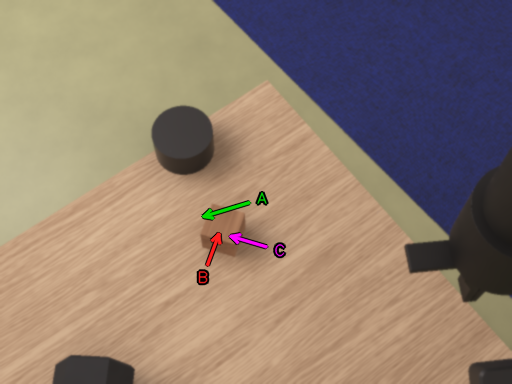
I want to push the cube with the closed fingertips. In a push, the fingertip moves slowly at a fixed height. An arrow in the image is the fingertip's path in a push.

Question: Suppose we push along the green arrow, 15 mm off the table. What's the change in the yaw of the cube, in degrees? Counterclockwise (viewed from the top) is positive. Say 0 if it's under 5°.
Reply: 32
